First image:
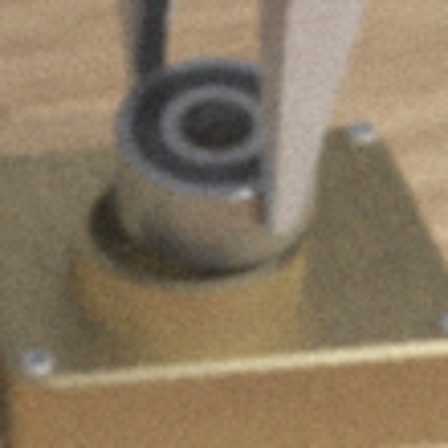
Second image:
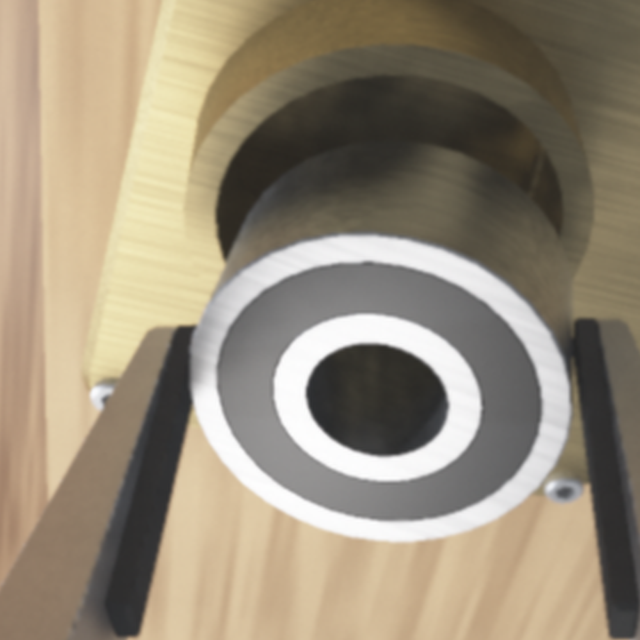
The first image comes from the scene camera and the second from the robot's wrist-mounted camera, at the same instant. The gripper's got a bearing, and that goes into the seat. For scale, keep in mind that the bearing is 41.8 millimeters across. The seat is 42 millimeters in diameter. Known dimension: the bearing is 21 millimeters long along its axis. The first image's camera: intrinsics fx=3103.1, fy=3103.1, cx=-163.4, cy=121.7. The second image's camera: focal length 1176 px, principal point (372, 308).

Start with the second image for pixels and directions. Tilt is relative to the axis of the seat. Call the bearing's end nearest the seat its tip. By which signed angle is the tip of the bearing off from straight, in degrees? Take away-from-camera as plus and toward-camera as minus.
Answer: +8°
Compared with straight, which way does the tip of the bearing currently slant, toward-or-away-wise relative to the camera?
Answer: Away from the camera
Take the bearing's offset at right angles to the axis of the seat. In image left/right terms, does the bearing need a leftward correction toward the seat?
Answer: Yes
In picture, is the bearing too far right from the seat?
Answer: Yes
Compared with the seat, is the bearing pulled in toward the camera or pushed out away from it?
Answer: Pushed out
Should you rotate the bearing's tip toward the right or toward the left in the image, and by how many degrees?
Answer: Toward the left, 9°
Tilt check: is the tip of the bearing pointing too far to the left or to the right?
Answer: right
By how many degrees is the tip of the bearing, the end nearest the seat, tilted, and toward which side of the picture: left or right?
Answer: 9° to the right
